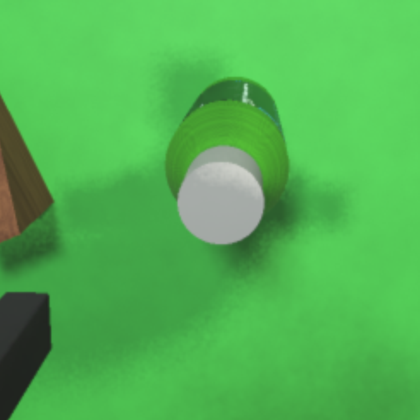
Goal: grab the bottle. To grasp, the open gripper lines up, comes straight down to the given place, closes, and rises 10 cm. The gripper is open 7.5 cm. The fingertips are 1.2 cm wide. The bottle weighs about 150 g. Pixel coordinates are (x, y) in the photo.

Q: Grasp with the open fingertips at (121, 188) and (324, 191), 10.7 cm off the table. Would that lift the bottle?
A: Yes
